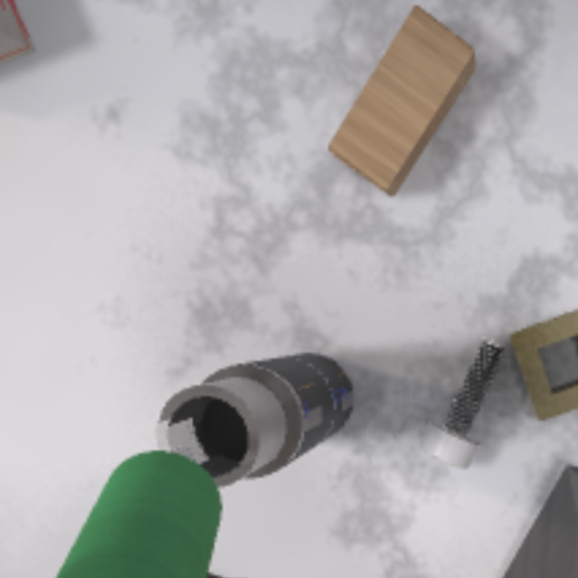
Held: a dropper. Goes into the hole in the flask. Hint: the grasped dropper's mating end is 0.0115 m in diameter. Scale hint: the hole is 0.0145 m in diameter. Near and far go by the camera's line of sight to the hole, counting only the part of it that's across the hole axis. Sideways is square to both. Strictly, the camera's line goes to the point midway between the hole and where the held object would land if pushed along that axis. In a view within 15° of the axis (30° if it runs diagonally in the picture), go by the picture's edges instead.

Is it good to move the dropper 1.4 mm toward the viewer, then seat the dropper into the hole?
Not yet. Swing the dropper's back end 14° toward the top of the picture and 4° away from the viewer, pivoting on its tip. Then make that move, and slide it straight in.
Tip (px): [182, 453]
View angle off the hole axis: 16°
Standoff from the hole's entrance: 12.5 mm
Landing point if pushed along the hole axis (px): [203, 444]
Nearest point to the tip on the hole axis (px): [188, 445]
